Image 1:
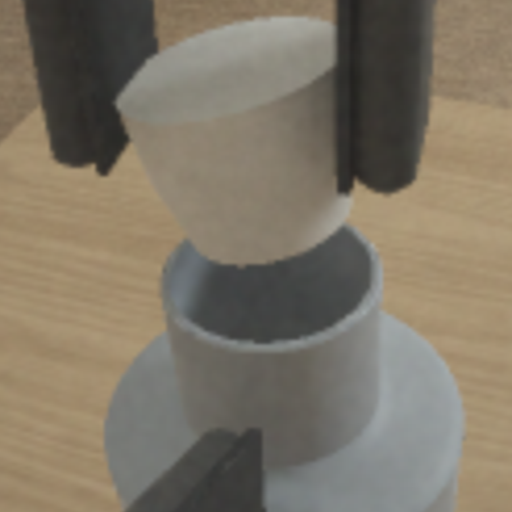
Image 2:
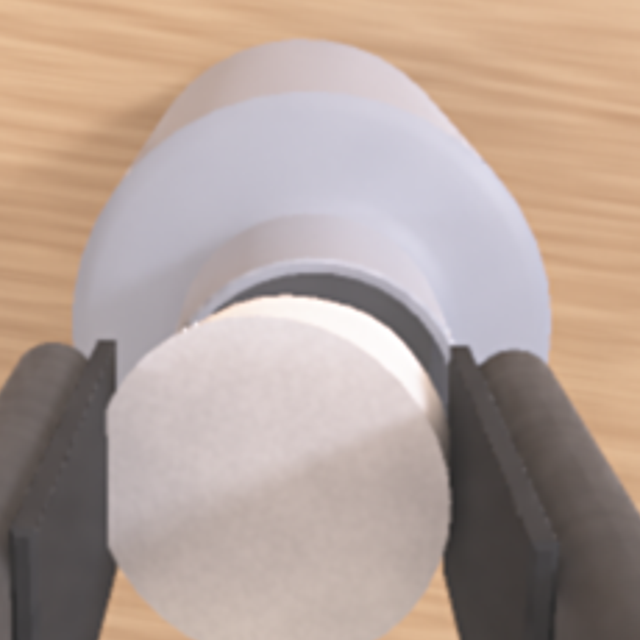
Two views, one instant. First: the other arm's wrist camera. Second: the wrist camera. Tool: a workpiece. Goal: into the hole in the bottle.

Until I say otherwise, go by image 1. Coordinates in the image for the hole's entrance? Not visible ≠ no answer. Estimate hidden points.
[270, 271]
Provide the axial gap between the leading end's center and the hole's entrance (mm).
7.8
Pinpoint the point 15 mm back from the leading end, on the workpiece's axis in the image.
[243, 116]
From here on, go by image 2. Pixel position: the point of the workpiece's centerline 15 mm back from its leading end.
[283, 464]
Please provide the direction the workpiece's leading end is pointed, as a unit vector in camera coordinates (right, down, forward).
[0.27, -0.15, 0.95]
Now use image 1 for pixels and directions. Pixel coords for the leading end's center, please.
[271, 215]
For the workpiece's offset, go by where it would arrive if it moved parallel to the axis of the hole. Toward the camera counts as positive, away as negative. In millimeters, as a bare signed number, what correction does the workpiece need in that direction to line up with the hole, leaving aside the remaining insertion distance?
2.0
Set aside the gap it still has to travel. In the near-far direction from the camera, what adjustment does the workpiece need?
Move it nearer the camera.
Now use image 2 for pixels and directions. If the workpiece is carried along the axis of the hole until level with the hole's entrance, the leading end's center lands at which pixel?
[313, 388]
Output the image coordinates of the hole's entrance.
[313, 408]
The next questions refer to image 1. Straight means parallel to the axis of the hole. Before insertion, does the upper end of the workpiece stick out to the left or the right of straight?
left
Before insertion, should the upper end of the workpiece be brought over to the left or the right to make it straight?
right
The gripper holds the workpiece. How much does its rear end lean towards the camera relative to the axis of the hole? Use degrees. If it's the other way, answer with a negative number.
-5
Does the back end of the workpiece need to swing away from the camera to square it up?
No
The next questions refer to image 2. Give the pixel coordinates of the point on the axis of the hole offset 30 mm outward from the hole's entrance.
[320, 531]
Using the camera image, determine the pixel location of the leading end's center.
[315, 414]
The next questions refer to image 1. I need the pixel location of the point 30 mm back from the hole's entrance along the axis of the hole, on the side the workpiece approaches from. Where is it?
[257, 75]
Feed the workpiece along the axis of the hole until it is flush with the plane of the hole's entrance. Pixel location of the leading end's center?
[274, 261]
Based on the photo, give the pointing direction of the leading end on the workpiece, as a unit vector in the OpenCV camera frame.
[0.15, 0.75, 0.65]
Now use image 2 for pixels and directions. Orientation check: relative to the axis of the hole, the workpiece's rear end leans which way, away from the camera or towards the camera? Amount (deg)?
3 degrees towards
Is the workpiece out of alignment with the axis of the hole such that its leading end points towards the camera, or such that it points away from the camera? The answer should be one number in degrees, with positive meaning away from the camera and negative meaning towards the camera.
3
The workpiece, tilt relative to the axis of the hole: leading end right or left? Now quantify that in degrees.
11 degrees right
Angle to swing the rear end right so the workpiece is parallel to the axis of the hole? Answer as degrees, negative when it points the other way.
11
